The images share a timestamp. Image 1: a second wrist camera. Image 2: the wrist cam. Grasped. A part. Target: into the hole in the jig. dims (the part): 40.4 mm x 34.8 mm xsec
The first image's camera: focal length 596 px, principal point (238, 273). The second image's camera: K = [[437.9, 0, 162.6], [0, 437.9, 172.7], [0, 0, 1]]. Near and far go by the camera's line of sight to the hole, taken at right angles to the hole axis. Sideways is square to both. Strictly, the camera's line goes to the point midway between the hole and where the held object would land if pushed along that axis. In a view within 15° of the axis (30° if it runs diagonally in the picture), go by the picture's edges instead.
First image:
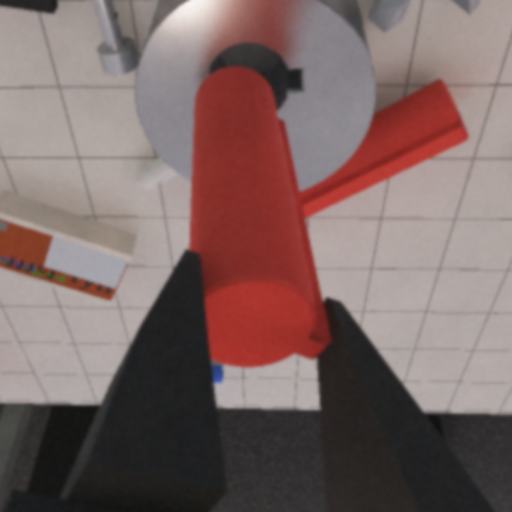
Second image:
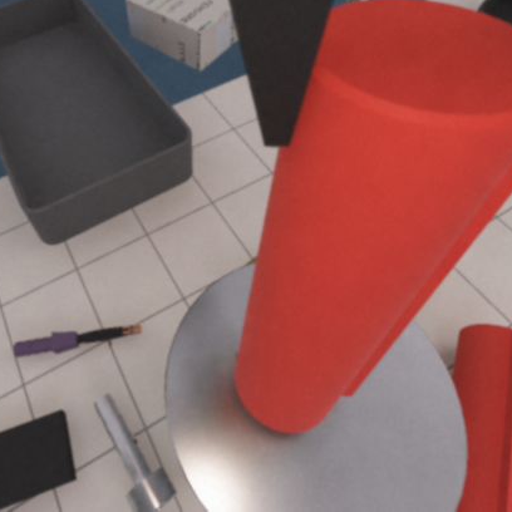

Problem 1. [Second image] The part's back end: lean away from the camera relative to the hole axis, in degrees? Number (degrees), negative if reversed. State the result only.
7

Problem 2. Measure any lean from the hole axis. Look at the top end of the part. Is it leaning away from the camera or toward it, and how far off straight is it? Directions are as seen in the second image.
Away from the camera, 7 degrees

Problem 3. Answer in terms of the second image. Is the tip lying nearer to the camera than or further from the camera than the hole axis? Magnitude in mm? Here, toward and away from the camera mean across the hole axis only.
8 mm nearer

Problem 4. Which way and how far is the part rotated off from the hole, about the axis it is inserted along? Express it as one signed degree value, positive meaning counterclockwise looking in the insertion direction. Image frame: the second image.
-35°

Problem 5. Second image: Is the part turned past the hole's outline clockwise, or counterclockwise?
clockwise
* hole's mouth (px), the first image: (248, 83)
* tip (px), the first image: (234, 104)
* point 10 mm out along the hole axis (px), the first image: (248, 95)
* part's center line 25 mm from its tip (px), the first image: (236, 132)
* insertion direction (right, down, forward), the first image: [0.04, -0.73, 0.69]
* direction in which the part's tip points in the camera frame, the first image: [-0.04, -0.65, 0.76]
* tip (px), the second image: (282, 380)
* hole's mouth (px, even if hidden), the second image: (283, 363)
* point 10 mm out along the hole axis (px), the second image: (287, 356)
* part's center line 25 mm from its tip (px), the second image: (294, 351)
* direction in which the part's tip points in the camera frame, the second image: [0.04, 0.70, 0.71]
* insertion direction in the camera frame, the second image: [0.07, 0.60, 0.79]
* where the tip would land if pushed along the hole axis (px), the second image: (279, 385)
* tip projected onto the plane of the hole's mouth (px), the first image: (235, 94)

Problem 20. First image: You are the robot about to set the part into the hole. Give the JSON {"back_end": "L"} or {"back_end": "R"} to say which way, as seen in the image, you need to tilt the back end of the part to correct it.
{"back_end": "L"}
